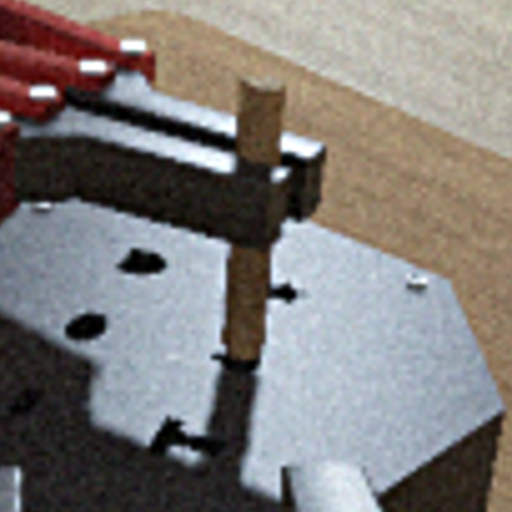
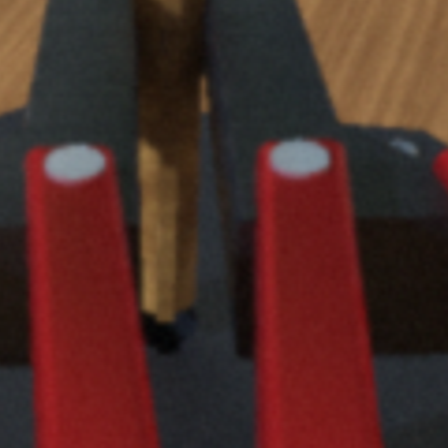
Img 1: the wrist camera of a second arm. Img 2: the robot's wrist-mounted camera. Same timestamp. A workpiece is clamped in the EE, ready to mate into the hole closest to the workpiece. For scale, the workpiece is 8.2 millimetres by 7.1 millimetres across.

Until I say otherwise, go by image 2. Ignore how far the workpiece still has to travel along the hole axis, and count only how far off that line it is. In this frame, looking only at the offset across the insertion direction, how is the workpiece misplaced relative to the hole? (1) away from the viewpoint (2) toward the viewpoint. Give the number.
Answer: 1
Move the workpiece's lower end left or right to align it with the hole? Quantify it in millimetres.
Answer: Left, 0.4 mm
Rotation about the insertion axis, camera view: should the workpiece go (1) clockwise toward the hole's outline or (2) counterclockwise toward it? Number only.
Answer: 2
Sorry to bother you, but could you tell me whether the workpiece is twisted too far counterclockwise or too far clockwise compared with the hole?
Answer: Clockwise
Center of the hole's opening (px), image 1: (239, 361)
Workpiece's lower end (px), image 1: (245, 351)
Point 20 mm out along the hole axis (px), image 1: (249, 264)
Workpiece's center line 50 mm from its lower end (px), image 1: (265, 97)
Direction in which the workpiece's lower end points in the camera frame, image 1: [-0.05, 0.87, 0.48]
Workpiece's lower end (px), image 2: (163, 295)
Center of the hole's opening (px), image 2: (160, 322)
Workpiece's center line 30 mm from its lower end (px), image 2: (168, 52)
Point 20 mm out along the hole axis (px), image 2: (159, 163)
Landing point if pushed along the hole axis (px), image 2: (163, 315)
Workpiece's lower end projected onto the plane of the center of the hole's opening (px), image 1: (243, 364)
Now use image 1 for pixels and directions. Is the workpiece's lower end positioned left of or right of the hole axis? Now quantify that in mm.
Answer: Right, 0.9 mm
